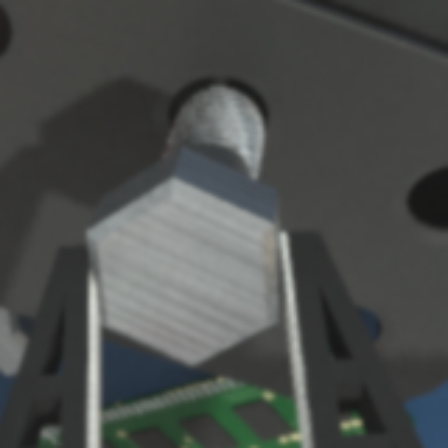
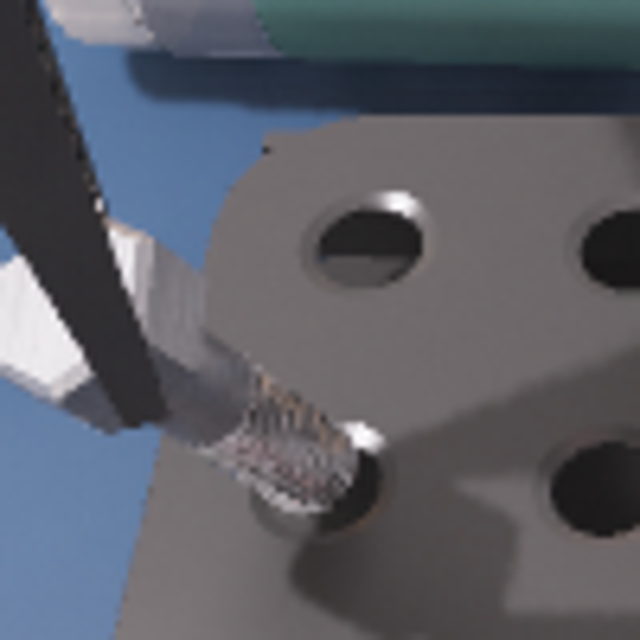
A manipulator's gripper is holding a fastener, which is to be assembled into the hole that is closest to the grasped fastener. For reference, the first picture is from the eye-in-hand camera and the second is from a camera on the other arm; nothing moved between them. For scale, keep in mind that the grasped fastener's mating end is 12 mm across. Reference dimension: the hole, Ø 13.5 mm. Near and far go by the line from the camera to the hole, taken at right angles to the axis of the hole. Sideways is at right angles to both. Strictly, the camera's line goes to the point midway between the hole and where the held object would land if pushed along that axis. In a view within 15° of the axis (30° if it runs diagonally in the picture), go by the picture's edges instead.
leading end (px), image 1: (219, 129)
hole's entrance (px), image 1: (217, 119)
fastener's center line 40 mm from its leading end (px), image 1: (185, 267)
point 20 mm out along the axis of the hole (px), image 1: (207, 227)
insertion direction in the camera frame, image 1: [0.15, -0.77, 0.62]
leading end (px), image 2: (316, 470)
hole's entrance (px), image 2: (323, 482)
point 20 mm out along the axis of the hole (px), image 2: (276, 379)
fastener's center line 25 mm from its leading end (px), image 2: (179, 377)
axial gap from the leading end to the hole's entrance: 0.002 m
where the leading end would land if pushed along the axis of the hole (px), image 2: (320, 480)
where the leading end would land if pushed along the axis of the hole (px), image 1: (220, 118)

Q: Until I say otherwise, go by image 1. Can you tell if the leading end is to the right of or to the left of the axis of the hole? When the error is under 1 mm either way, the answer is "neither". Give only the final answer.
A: neither

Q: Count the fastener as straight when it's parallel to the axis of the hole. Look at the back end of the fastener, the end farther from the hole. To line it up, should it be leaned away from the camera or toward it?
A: Away

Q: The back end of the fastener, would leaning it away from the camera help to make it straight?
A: Yes

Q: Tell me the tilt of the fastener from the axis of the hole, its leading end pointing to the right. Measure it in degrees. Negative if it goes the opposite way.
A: 3
